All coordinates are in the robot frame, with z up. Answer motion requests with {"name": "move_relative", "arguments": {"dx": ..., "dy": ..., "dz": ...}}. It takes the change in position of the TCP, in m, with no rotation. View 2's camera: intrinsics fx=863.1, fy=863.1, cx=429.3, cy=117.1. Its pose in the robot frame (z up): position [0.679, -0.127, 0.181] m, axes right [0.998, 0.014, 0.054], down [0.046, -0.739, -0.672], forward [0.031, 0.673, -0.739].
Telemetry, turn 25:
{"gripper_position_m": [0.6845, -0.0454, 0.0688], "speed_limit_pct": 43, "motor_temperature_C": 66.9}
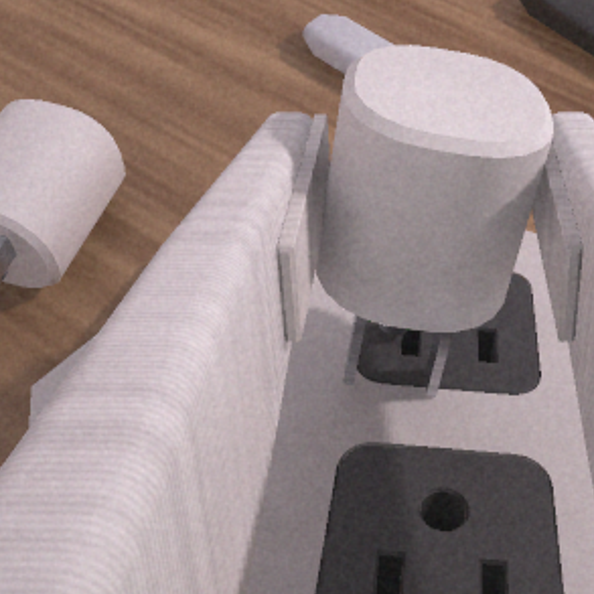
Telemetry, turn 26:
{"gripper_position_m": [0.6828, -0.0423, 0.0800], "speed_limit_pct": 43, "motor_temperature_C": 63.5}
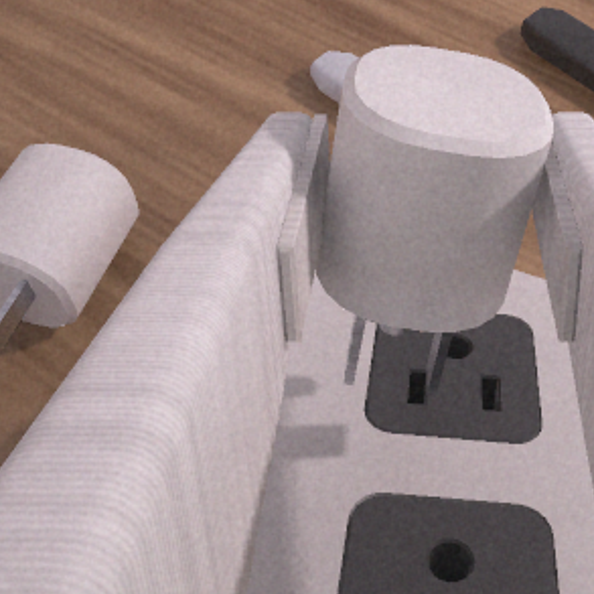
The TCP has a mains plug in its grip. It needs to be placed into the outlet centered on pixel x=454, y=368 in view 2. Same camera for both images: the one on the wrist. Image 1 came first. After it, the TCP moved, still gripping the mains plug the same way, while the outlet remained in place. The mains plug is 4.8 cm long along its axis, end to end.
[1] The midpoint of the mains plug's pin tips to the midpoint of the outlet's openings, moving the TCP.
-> {"name": "move_relative", "arguments": {"dx": 0.0112, "dy": 0.0057, "dz": -0.0161}}
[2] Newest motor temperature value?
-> 63.5 C
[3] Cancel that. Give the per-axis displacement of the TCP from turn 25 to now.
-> [-0.0017, 0.0031, 0.0112]
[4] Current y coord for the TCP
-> -0.0423 m
